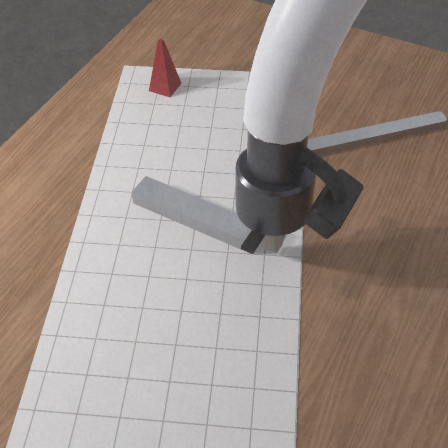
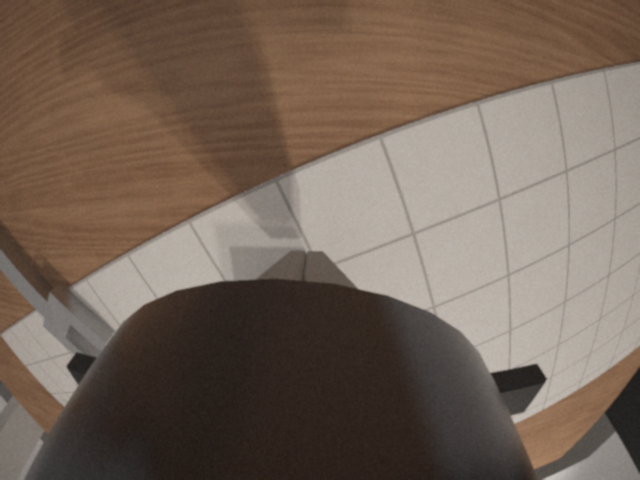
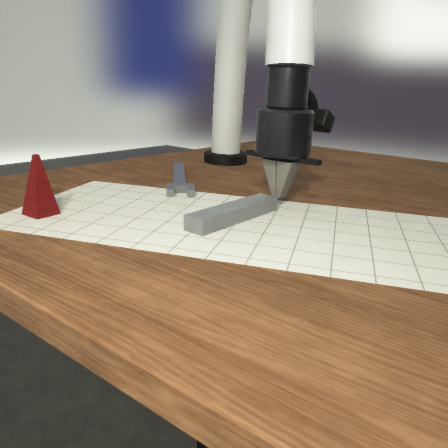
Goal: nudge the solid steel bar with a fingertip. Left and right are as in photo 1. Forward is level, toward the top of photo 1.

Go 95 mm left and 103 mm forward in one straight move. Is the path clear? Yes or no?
No
